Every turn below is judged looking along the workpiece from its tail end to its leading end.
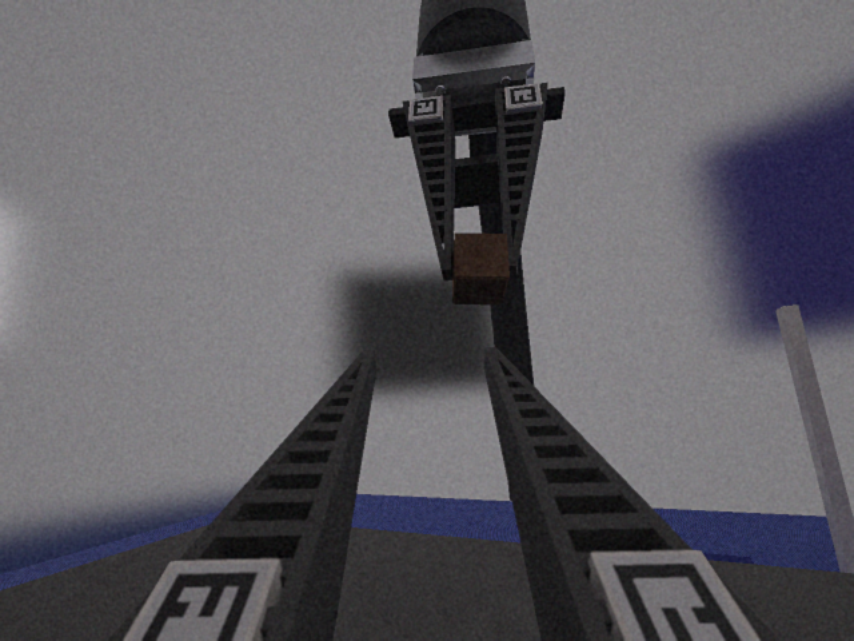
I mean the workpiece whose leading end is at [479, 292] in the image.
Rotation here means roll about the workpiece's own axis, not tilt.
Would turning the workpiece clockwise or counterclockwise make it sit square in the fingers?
Clockwise
